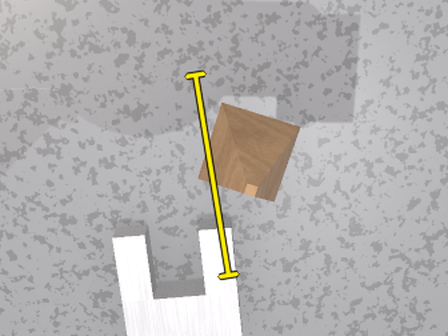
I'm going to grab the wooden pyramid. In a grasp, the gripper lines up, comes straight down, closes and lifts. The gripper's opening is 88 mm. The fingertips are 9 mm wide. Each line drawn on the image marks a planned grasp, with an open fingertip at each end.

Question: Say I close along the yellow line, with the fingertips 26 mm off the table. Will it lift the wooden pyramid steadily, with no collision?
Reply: No
